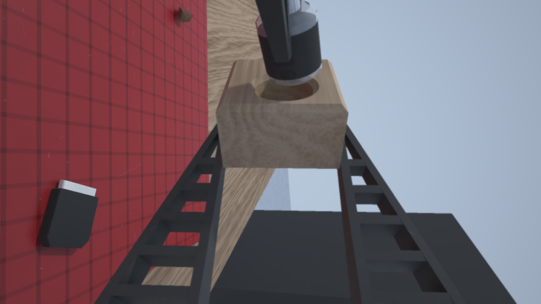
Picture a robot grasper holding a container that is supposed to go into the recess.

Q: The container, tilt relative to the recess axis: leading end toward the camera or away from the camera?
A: away

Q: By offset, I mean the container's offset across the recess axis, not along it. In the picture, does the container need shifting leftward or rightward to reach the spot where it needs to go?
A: It needs shifting leftward.

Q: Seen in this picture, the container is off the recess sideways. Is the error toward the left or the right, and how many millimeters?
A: Toward the right, 3.9 mm

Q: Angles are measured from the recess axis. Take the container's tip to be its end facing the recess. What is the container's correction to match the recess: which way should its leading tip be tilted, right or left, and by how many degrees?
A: Left, 10 degrees

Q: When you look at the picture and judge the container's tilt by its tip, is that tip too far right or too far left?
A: The tip is too far right.
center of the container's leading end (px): (294, 73)
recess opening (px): (284, 85)
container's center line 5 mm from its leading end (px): (292, 61)
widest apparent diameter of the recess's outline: 59 px
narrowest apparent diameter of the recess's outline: 25 px
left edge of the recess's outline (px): (254, 84)
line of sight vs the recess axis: 66 deg
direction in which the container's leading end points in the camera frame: [0.20, 0.71, 0.67]
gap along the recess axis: 4.7 mm
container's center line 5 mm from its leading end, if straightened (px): (295, 60)
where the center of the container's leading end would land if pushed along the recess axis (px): (294, 85)
